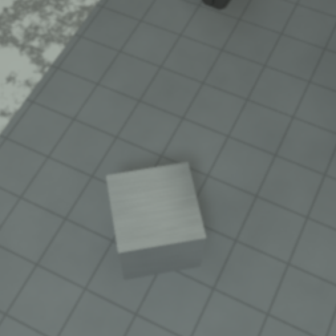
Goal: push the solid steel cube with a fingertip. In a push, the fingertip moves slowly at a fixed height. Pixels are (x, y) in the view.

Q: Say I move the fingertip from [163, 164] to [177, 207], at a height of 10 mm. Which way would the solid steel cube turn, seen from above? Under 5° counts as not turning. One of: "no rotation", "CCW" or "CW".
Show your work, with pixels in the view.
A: In the view, it goes mostly down.
The center of mass is at [155, 222]. Projected to the push's height, it's at [155, 232].
The push's line passes right of the center of mass.
Pushing down, right of the center of mass, turns it clockwise.
Answer: CW
